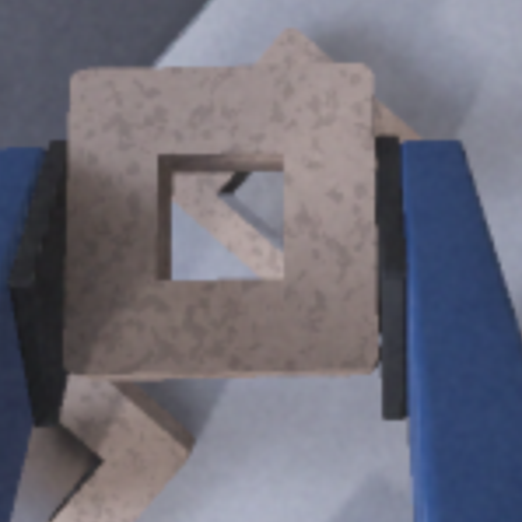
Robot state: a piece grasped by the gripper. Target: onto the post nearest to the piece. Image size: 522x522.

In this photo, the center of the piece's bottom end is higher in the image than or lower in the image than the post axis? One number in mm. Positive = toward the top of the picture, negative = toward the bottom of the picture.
-4
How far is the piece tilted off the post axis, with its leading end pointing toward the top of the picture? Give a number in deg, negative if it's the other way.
-13.3
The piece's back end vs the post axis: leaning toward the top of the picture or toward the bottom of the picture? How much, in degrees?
13.3° up
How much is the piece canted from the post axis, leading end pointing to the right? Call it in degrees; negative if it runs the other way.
1.4
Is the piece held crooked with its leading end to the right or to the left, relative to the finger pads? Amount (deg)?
1.6° right
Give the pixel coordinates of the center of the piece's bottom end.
(231, 231)
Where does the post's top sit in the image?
(279, 191)
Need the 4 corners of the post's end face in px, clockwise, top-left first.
(276, 144), (326, 188), (283, 238), (233, 194)
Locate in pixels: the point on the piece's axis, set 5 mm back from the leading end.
(226, 223)
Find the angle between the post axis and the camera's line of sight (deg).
4.4
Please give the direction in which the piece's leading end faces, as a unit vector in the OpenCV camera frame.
[0.03, 0.22, 0.98]
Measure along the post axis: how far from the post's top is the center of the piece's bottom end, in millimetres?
Unclear from nearly end-on: about 2 to 19 mm. A side view would settle it.
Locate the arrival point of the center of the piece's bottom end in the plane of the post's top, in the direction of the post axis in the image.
(235, 227)
